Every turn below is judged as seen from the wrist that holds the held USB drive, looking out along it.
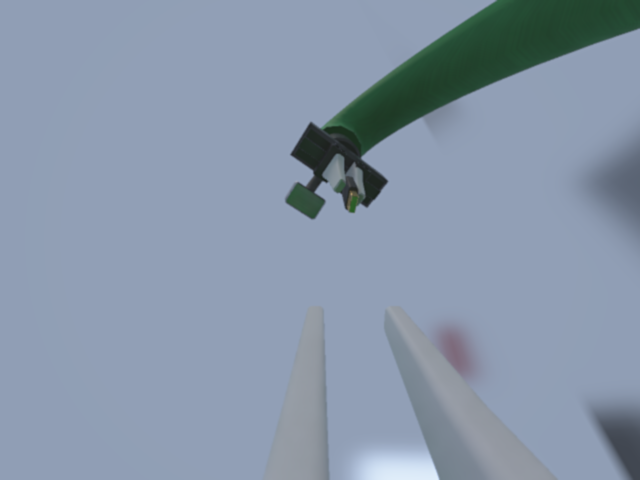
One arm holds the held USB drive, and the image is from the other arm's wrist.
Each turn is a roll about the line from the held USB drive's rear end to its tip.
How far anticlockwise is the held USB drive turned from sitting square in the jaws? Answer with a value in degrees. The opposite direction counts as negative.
-27
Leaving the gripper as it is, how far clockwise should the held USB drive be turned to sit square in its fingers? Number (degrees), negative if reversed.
-27
